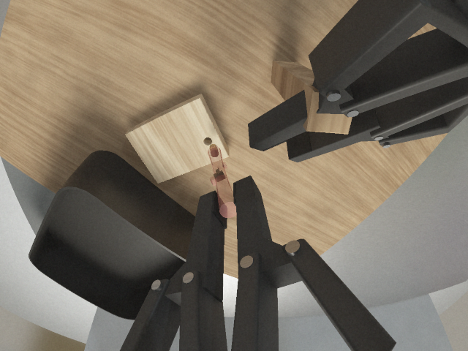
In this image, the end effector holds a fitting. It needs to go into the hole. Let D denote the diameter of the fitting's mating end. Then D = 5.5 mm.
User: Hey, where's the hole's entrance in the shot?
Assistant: (207, 141)
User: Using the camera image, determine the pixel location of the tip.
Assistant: (213, 147)
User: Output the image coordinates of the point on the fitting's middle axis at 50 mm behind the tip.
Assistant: (222, 181)
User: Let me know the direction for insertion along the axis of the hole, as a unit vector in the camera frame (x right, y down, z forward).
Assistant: [-0.01, -0.56, 0.83]
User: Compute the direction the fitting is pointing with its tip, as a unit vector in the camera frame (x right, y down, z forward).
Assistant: [-0.17, -0.48, 0.86]
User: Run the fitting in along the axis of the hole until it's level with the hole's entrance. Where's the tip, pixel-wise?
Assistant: (213, 142)
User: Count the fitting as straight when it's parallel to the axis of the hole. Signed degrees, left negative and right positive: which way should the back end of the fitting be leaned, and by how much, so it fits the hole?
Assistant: -8.3°
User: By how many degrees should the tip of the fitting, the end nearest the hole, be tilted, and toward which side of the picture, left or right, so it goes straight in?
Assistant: 8.3° to the right
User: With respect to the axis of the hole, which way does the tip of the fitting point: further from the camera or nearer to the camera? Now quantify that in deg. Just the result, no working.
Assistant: Further, 6.6 degrees
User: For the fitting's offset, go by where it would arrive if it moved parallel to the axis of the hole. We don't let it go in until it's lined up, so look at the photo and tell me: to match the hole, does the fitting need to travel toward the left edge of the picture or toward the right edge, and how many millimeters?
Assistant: Toward the left edge, 5 mm
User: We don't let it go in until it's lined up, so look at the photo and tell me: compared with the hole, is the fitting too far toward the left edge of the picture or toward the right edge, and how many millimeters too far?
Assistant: Toward the right edge, 5 mm
